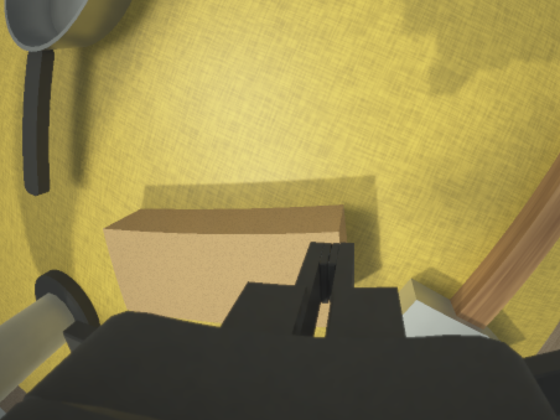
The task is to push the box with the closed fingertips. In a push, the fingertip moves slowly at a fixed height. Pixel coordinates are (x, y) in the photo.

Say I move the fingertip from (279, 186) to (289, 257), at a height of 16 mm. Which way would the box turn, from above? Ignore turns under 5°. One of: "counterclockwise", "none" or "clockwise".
clockwise
